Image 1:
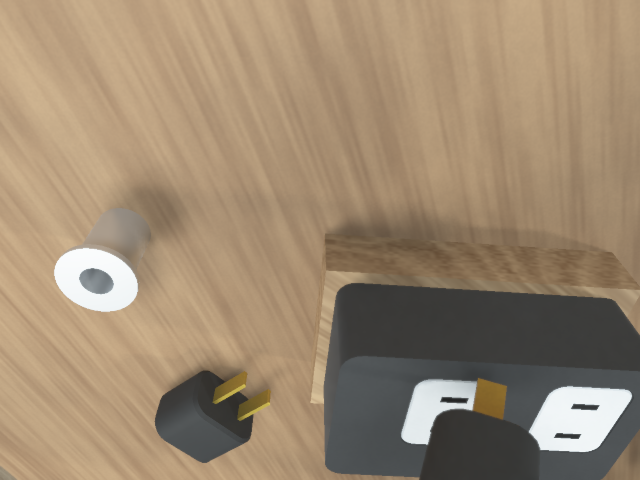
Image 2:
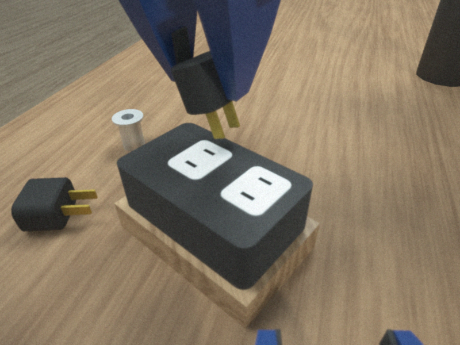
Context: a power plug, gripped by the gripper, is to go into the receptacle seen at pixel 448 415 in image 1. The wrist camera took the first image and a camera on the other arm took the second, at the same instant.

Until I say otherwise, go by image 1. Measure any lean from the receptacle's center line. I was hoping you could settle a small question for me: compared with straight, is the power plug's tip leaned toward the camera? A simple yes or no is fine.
No

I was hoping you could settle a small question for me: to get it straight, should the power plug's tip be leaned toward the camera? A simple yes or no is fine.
Yes

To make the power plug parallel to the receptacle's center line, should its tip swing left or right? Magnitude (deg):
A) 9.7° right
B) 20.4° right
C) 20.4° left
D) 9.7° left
C

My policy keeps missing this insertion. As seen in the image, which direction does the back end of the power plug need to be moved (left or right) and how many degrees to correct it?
Right, 20.4 degrees

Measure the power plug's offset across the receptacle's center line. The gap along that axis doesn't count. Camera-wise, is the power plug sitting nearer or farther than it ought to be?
nearer

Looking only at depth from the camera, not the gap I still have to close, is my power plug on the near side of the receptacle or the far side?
It's on the near side.

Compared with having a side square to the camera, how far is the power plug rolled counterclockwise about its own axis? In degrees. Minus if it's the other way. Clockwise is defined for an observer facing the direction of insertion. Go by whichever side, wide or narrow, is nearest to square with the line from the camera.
-4.6

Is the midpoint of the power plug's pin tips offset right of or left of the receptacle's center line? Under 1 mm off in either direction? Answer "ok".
right

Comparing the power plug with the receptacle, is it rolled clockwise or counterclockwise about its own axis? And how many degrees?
counterclockwise, 4.9°

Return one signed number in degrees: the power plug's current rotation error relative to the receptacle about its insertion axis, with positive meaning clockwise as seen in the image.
-4.9

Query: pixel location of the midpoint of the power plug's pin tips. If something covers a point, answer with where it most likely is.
(486, 401)

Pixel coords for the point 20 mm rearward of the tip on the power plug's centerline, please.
(475, 474)

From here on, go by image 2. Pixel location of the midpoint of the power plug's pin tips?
(227, 132)

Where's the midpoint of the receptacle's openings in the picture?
(200, 157)

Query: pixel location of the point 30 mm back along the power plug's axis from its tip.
(207, 74)

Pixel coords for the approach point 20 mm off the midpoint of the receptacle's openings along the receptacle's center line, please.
(197, 122)

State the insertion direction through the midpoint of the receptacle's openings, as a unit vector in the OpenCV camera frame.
[0.01, 0.77, 0.63]

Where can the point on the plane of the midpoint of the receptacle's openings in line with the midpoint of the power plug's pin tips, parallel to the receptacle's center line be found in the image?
(227, 145)

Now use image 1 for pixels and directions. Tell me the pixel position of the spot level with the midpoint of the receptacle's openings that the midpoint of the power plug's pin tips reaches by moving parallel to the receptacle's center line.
(477, 374)
